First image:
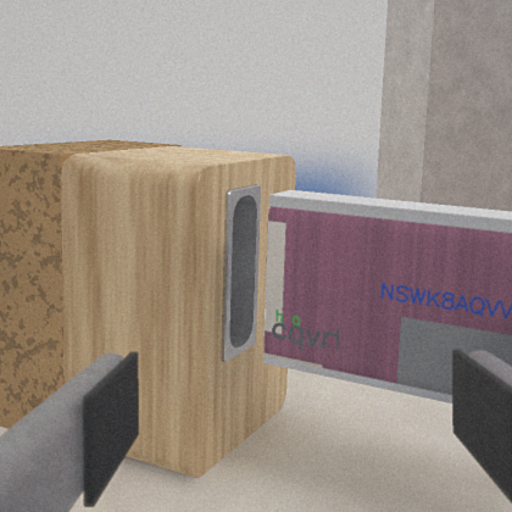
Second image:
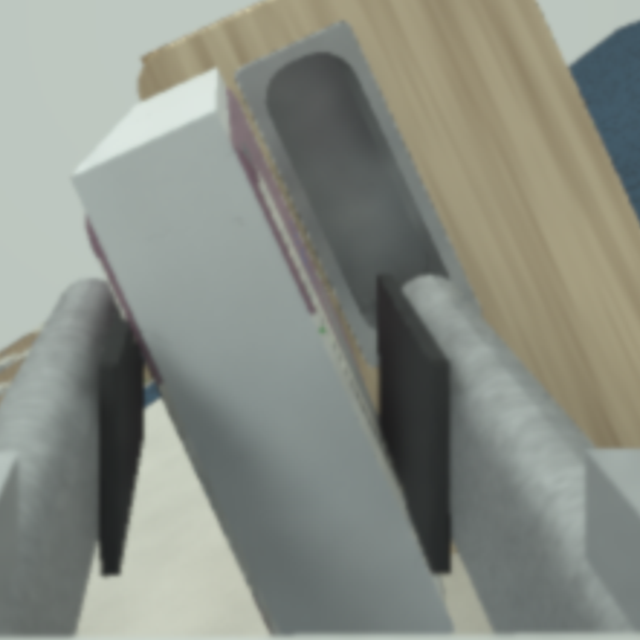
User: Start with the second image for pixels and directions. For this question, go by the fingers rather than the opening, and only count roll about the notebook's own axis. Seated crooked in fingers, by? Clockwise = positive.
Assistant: -24°
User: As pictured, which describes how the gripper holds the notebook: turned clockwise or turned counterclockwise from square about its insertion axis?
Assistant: It's held turned counterclockwise from square.
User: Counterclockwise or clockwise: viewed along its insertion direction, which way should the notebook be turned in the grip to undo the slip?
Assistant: It should be turned clockwise in the grip.
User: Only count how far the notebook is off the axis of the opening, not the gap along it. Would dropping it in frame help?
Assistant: No
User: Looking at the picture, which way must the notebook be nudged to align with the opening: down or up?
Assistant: Up
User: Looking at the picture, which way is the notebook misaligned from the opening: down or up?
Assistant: Down
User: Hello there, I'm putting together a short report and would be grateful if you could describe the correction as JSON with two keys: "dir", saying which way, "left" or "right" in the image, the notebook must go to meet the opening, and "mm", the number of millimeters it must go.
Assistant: {"dir": "right", "mm": 22.6}
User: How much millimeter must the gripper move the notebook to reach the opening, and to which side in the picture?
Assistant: 22.6 mm to the right
